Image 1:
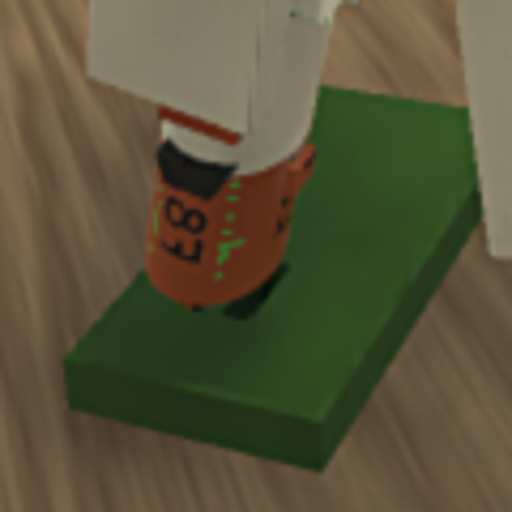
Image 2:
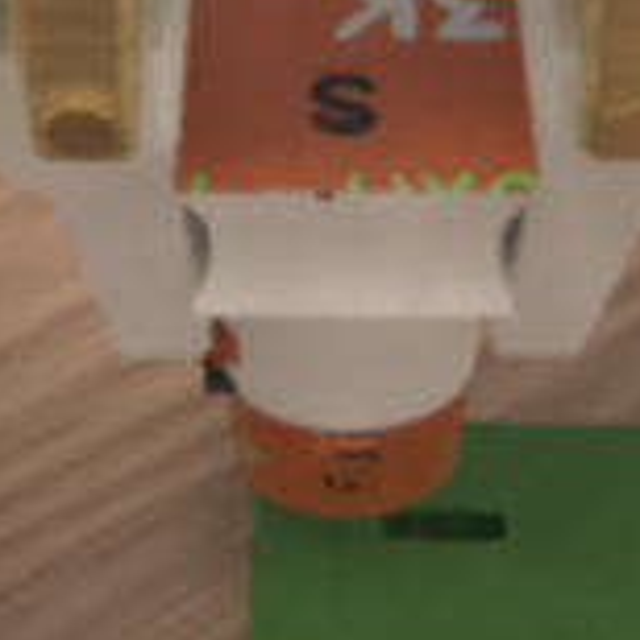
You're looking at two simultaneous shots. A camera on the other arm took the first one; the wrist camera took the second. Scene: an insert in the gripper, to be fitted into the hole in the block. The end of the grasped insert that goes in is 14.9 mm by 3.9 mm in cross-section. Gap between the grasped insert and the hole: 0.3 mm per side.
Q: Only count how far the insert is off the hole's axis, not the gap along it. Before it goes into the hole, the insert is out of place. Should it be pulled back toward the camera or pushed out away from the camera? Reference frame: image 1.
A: Pushed out
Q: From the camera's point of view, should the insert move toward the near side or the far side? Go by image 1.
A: Toward the far side.
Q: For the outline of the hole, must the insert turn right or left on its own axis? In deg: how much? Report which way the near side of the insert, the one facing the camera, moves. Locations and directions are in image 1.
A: 0.0 deg
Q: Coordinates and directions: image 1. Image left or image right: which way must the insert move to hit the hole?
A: Image right
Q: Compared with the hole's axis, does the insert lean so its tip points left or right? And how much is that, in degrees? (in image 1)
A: 10.2 deg left
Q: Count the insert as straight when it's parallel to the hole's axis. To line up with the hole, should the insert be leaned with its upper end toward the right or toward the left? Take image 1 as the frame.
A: Its upper end should be leaned toward the left.
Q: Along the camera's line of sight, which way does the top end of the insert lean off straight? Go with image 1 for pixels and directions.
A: Toward the camera
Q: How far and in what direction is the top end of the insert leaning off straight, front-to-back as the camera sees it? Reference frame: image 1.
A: 7.4° toward the camera
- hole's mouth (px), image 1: [256, 289]
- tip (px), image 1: [210, 281]
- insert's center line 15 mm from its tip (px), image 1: [226, 191]
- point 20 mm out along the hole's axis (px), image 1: [251, 163]
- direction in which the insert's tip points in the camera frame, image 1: [-0.10, 0.75, 0.65]
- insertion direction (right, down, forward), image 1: [0.08, 0.83, 0.55]
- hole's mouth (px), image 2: [444, 525]
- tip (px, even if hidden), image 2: [344, 473]
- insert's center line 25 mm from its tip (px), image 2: [347, 362]
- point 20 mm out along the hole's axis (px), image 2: [463, 418]
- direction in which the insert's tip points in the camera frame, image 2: [-0.01, 0.51, 0.86]
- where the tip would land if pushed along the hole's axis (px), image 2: [341, 519]
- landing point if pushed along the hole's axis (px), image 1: [213, 337]
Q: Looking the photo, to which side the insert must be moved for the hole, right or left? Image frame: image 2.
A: Right
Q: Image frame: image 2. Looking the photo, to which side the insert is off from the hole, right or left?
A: Left
